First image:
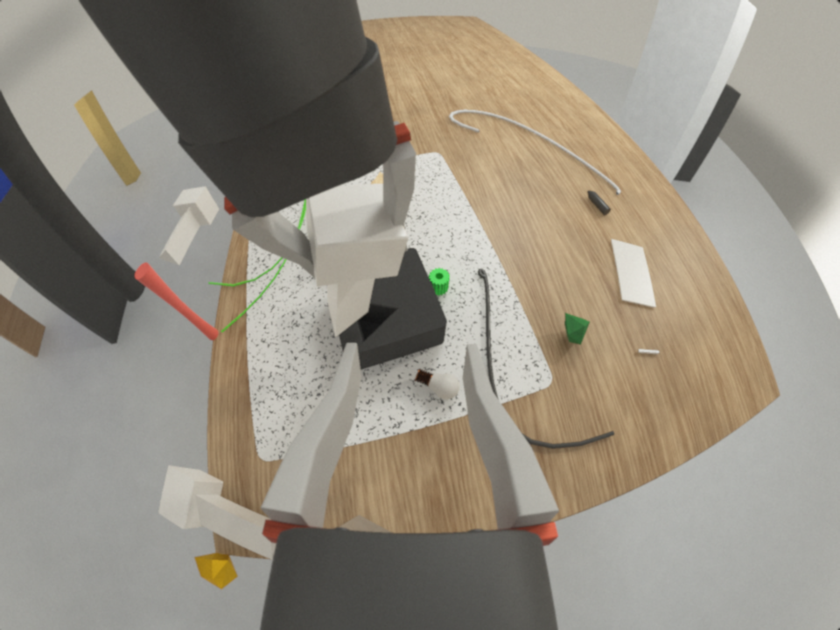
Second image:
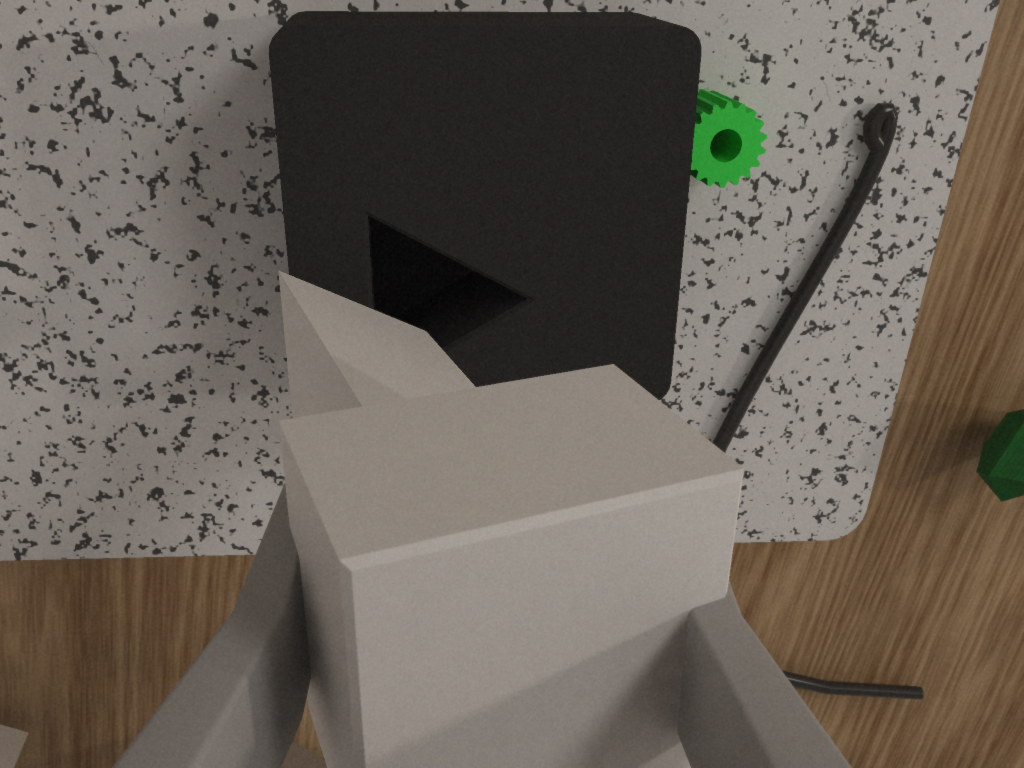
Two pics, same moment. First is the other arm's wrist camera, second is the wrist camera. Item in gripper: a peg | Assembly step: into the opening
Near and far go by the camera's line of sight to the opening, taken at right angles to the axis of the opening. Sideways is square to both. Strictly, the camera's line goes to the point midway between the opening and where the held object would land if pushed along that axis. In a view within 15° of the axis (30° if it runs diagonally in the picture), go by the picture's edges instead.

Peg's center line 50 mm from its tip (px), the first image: [346, 279]
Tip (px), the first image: [343, 315]
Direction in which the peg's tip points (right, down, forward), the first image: [-0.24, 0.52, 0.82]
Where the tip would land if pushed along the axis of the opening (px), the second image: [336, 314]
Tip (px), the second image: [334, 344]

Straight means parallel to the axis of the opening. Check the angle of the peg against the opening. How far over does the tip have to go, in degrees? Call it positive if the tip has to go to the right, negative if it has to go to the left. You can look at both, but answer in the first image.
+15°

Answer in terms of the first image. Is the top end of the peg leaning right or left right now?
Right
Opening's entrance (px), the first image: [370, 316]

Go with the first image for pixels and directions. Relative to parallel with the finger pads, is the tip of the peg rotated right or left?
Left
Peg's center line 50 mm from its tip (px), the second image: [399, 445]
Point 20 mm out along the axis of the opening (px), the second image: [430, 334]
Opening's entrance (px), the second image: [425, 303]
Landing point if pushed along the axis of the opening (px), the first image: [348, 325]

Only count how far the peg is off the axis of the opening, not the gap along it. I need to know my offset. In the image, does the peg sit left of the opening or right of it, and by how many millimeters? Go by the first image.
Left of it, 21.5 mm

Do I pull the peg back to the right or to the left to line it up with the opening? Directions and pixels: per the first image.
right

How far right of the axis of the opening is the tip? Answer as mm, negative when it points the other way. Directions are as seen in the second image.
-21.4

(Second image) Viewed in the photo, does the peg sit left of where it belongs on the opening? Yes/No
Yes

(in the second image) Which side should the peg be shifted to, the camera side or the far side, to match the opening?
The camera side, 2.0 mm.

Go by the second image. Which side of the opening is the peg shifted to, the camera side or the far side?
The far side, 2.0 mm.
